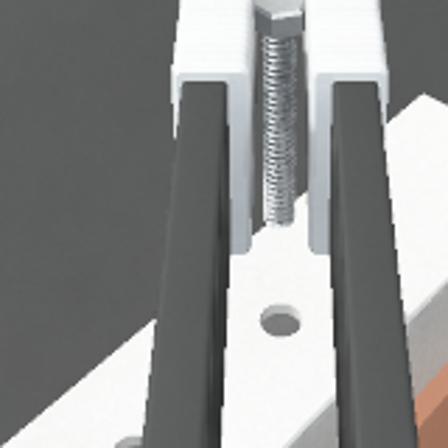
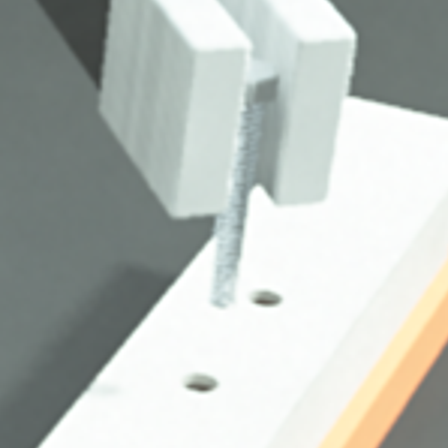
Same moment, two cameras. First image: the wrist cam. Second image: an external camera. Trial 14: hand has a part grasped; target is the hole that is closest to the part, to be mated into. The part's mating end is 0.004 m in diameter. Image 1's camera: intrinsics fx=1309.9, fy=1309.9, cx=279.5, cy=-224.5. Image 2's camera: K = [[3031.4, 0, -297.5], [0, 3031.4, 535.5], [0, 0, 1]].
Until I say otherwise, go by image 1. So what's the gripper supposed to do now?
Shift the part 0.0031 m closer to the camera. Then guide it straight in.
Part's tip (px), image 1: (279, 218)
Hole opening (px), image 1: (281, 320)
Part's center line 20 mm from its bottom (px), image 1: (279, 89)
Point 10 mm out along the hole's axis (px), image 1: (281, 260)
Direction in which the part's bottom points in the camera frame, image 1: [0.00, 0.91, 0.42]
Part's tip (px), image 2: (221, 303)
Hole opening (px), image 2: (199, 382)
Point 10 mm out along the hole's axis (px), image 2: (208, 316)
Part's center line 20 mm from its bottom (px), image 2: (240, 163)
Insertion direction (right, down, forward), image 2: [-0.02, 0.82, 0.57]
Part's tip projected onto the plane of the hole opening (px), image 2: (209, 394)
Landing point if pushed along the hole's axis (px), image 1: (279, 300)
